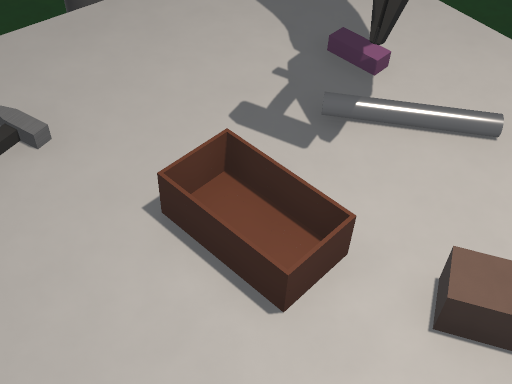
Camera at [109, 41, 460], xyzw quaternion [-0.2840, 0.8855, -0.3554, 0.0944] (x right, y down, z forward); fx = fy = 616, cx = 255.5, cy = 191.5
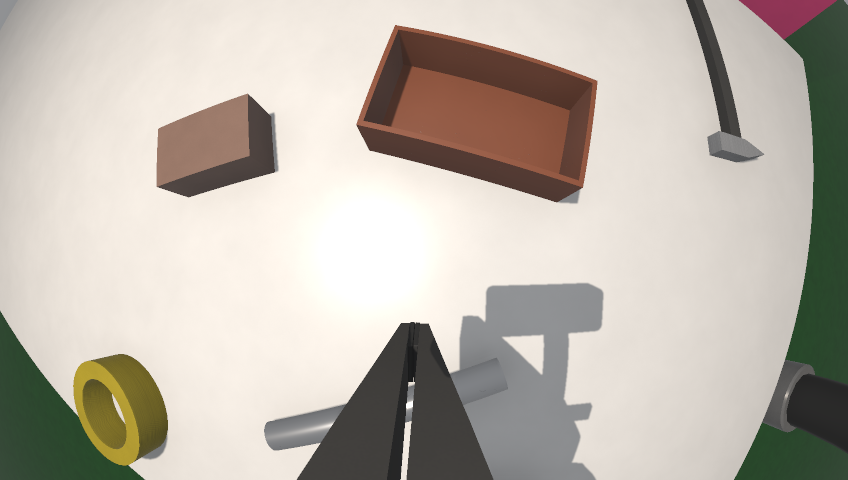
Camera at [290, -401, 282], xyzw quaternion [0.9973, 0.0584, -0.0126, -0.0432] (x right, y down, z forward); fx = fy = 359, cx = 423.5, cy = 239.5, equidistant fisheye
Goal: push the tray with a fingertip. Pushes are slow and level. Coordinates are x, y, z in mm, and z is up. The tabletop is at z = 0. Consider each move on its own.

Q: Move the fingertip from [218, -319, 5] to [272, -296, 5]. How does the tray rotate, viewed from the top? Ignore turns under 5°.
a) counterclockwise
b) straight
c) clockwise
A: c

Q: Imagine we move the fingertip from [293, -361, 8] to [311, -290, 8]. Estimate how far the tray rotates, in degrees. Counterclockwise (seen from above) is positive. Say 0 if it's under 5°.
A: 0

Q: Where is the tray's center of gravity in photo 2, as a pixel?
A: [479, 115]

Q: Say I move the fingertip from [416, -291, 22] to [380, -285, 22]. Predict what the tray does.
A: It slides along with almost no turn.

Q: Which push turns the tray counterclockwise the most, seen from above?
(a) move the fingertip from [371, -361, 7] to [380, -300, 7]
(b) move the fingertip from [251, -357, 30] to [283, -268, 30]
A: (a)
